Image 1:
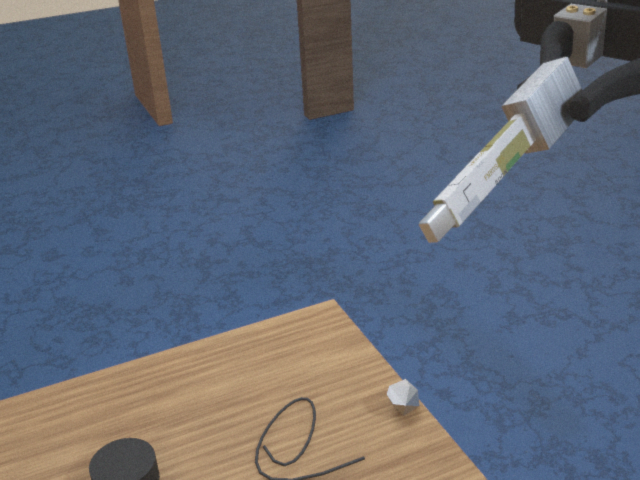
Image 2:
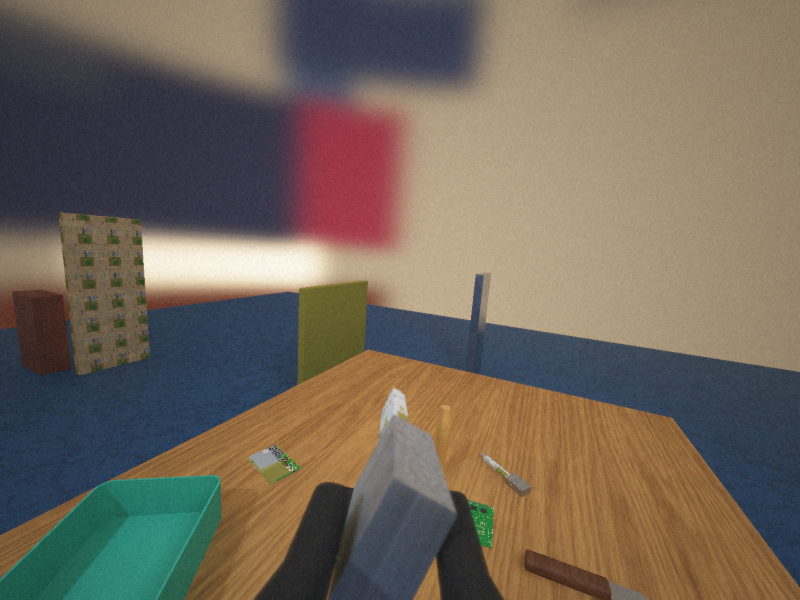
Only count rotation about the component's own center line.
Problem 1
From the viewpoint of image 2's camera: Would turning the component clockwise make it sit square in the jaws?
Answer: No
